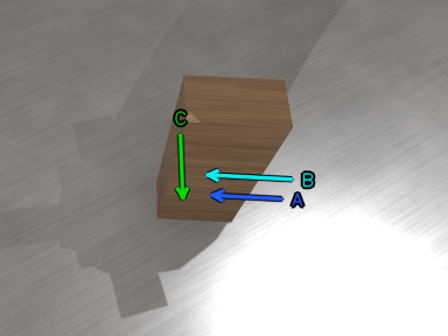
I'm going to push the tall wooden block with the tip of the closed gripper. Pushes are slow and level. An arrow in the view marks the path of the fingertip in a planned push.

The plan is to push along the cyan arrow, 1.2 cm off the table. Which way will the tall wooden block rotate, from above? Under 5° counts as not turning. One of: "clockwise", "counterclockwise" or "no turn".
counterclockwise

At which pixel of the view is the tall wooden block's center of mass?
[211, 159]

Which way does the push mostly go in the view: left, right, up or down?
left

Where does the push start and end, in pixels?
From [291, 179] to [208, 174]
